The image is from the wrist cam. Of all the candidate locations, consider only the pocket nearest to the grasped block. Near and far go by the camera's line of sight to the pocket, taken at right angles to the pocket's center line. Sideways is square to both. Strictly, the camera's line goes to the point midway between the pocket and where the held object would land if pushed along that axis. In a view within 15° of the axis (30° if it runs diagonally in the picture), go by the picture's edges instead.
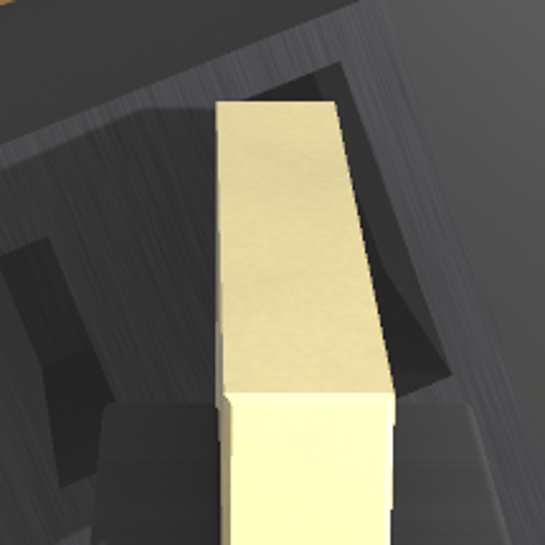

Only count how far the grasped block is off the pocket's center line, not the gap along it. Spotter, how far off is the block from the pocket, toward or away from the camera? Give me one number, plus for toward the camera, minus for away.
+4.7 mm
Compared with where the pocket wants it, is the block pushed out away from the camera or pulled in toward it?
Pulled in
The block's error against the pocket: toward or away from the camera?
Toward
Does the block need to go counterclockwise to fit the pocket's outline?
Yes
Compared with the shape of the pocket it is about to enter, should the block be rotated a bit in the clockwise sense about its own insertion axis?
No
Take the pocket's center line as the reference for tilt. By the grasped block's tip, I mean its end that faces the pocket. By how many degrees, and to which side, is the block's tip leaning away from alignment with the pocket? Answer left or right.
10 degrees, right
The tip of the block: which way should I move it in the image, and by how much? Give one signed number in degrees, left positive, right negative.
10°
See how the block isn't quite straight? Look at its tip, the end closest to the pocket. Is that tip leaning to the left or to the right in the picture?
Right
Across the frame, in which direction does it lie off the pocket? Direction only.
left
